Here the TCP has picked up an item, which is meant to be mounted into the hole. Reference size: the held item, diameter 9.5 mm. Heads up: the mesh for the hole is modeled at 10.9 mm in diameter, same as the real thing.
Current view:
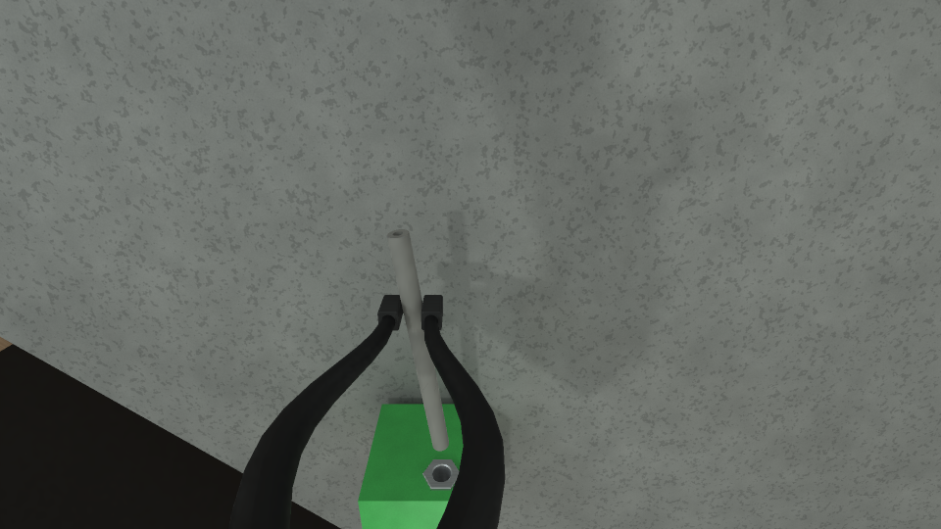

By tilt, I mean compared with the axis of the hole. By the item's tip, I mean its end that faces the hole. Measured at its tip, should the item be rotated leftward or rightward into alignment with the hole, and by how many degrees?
Leftward, 6.6°

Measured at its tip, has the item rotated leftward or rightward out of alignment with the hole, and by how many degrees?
Rightward, 6.6°

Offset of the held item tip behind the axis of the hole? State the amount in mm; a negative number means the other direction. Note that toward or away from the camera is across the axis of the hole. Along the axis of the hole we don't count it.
3

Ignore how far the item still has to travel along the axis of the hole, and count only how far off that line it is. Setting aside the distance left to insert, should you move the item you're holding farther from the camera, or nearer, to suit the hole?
Nearer

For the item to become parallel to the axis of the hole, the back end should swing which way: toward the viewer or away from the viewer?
away

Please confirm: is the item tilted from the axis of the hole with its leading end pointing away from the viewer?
yes

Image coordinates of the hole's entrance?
(441, 473)

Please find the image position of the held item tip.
(440, 443)

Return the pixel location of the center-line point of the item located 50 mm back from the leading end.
(427, 378)

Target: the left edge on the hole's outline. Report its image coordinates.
(432, 473)

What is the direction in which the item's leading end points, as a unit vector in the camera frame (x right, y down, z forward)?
[0.11, 0.87, 0.48]

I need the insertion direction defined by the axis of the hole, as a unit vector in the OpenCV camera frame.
[0.00, 0.91, 0.42]

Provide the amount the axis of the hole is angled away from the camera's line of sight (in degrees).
38.7 degrees

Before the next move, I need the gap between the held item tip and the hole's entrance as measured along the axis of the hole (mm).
20 mm

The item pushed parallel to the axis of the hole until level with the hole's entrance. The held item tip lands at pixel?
(441, 468)
